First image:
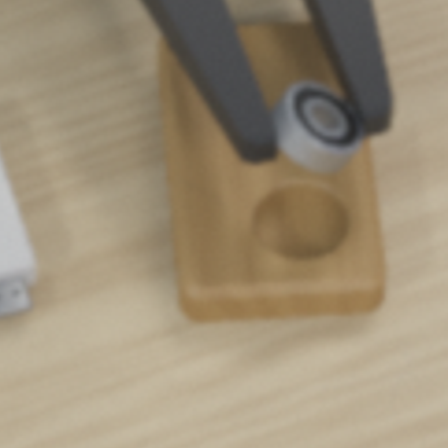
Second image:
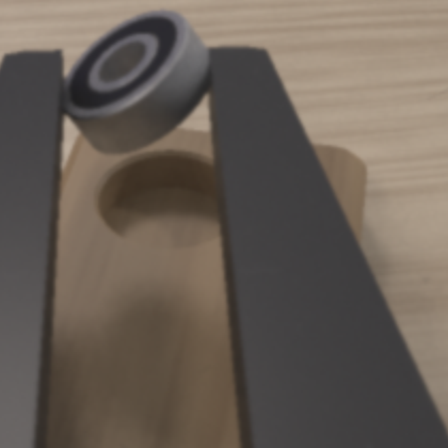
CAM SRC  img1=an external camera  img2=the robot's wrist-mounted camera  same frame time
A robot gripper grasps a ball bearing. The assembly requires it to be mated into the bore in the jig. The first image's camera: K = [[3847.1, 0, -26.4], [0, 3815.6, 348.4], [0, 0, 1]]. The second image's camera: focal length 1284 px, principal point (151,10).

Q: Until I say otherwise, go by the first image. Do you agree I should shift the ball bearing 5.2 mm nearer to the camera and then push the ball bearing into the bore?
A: Not yet. Tilt the ball bearing's back end 30° to the left and 12° nearer to the camera, pivoting on its lower end. Then make that move, and slide it straight in.
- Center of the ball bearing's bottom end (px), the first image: (308,137)
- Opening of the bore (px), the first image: (301,219)
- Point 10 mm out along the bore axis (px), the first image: (303,186)
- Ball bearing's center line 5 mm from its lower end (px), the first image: (323,119)
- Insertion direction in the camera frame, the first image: [0.04, 0.55, 0.83]
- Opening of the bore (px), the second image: (169,196)
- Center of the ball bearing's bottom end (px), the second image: (150,98)
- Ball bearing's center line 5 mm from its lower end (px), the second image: (125,65)
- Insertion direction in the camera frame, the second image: [0.01, 0.85, 0.53]
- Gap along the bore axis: 17.9 mm
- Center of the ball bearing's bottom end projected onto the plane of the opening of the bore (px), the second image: (151,224)
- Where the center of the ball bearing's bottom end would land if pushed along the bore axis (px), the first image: (304,196)
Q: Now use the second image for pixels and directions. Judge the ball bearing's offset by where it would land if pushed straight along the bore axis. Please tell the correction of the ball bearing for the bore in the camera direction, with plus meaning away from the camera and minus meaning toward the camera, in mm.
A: +4.8 mm
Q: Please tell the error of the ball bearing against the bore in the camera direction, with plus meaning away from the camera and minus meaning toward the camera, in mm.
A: -4.8 mm
